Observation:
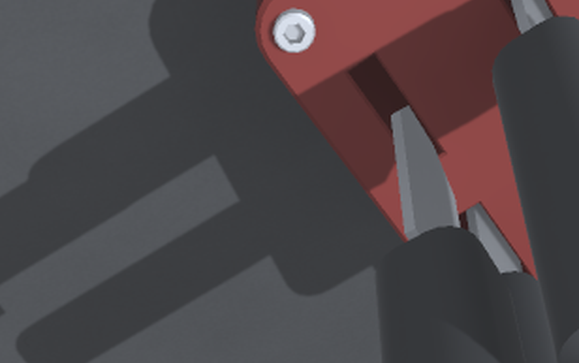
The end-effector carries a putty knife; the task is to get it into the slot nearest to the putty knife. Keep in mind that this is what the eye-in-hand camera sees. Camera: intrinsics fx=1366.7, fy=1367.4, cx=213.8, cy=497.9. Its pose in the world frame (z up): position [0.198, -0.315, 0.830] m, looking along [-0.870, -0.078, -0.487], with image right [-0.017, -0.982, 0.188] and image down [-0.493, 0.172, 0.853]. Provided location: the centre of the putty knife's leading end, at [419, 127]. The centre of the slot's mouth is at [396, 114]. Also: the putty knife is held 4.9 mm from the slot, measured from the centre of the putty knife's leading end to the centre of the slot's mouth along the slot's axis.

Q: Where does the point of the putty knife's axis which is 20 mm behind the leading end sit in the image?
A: [431, 207]
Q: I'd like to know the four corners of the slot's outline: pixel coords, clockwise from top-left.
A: [347, 73], [374, 55], [443, 153], [417, 169]
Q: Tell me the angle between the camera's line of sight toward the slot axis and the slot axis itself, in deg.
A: 27
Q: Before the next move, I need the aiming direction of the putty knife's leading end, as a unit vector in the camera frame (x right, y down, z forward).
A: [0.04, -0.67, 0.75]
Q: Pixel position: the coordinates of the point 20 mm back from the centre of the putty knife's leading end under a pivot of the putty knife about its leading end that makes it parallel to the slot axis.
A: [429, 207]
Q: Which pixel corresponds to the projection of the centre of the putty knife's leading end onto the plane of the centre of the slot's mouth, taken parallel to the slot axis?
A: [416, 109]
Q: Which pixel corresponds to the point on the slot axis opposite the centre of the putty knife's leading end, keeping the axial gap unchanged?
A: [398, 132]
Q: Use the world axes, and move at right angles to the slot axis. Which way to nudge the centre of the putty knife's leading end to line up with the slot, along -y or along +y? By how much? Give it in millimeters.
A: 2.5 mm +y
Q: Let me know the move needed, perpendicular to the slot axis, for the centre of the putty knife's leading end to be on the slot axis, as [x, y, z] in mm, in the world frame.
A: [-0.7, 2.5, -0.4]
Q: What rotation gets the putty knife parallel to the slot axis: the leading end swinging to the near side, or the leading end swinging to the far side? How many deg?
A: 0°
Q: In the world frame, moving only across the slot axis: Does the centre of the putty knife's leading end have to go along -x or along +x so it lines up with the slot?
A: -x
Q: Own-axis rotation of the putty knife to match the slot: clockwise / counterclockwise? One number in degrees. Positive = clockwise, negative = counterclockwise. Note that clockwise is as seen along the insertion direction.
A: -3
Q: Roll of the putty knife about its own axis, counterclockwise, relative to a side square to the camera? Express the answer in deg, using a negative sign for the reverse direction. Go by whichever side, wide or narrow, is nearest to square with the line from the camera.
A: +21
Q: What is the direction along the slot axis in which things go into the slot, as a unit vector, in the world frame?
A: [-0.32, -0.22, -0.92]
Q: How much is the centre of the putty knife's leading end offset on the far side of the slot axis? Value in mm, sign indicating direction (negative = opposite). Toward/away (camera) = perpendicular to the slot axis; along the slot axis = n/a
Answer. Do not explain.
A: -0.2
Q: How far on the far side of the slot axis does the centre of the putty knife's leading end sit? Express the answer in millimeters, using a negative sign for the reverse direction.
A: -0.2
